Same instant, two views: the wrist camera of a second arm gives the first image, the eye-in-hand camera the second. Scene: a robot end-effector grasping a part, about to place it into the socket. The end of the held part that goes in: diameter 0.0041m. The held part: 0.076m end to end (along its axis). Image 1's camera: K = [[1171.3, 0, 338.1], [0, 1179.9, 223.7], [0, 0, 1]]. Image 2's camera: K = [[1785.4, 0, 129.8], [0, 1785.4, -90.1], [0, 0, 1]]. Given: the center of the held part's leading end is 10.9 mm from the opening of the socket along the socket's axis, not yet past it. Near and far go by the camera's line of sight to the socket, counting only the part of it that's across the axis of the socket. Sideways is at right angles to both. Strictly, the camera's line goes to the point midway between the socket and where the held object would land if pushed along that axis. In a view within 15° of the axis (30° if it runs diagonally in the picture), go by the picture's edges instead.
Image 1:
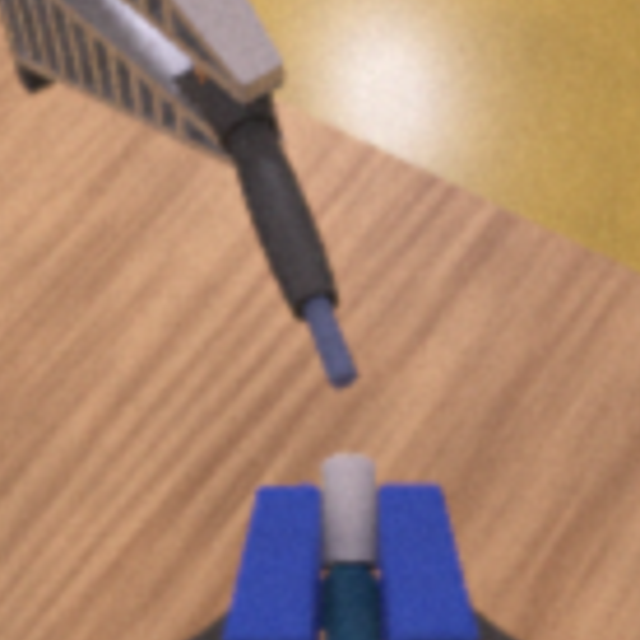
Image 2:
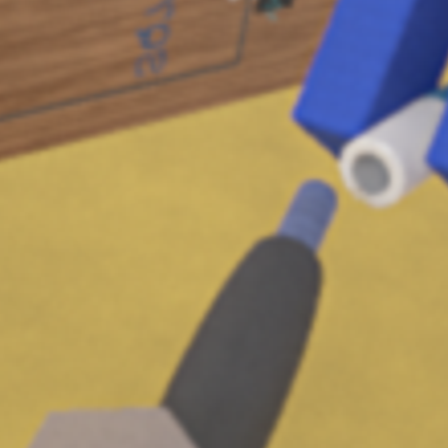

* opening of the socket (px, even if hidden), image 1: (349, 463)
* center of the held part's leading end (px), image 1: (344, 380)
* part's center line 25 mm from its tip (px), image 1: (289, 238)
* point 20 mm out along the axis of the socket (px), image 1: (347, 325)
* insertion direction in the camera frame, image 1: [0.01, 0.85, -0.53]
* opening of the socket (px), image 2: (370, 174)
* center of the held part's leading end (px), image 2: (317, 197)
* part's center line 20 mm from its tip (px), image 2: (262, 318)
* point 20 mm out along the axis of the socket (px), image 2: (258, 248)
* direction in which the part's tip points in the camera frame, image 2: [0.32, -0.36, 0.88]
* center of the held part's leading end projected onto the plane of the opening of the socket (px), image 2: (375, 159)
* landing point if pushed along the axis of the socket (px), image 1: (345, 458)

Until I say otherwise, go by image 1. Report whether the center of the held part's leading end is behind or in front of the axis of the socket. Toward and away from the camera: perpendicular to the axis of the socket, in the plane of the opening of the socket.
in front

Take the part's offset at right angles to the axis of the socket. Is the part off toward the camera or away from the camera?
toward the camera

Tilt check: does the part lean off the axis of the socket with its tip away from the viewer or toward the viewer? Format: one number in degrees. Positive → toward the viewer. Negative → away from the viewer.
+6

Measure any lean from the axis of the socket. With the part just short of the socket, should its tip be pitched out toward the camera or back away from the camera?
Back away from the camera

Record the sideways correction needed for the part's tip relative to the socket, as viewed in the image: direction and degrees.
Left, 18°
